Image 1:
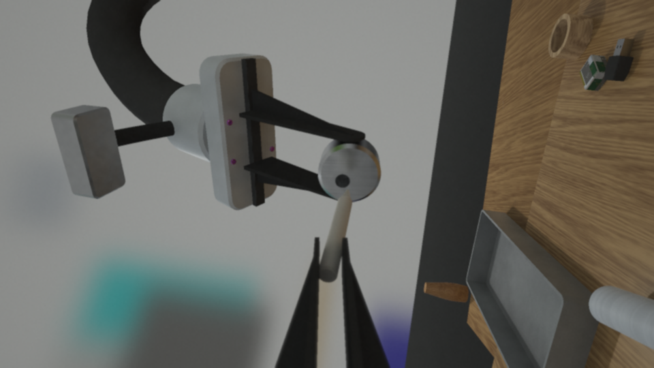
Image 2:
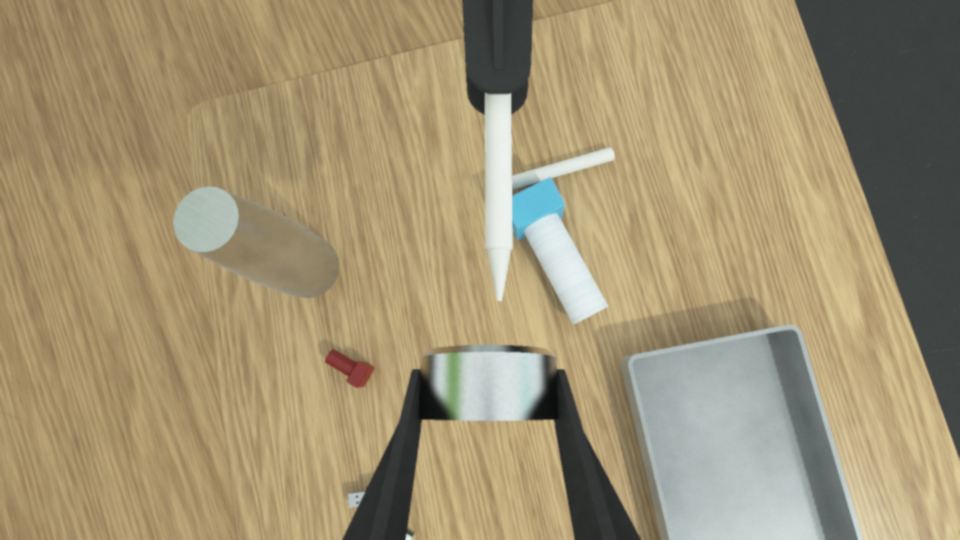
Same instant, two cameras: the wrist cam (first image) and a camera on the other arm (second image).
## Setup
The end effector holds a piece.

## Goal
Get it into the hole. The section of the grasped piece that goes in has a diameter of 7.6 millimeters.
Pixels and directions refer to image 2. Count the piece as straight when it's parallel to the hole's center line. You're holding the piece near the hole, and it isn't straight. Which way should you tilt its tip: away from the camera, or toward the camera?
toward

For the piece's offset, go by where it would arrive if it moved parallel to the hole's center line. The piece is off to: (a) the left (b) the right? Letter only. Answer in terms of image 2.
a

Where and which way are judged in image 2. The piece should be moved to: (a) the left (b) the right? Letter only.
b

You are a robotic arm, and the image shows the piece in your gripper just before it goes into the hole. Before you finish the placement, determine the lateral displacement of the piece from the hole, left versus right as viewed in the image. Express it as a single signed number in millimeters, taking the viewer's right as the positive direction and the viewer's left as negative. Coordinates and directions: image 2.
-1 mm

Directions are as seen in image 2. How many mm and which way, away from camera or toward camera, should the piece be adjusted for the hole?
4 mm toward the camera.

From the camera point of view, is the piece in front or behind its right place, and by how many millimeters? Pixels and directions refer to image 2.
Behind, 4 mm
